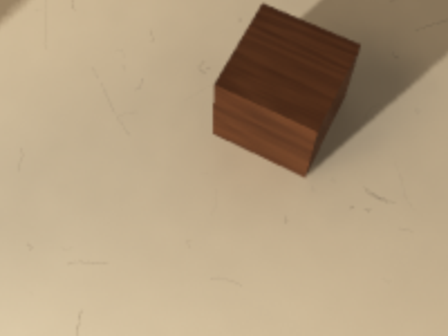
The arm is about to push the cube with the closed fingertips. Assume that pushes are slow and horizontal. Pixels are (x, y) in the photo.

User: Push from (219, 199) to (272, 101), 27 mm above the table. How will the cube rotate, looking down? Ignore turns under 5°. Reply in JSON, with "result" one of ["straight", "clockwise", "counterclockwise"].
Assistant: {"result": "straight"}
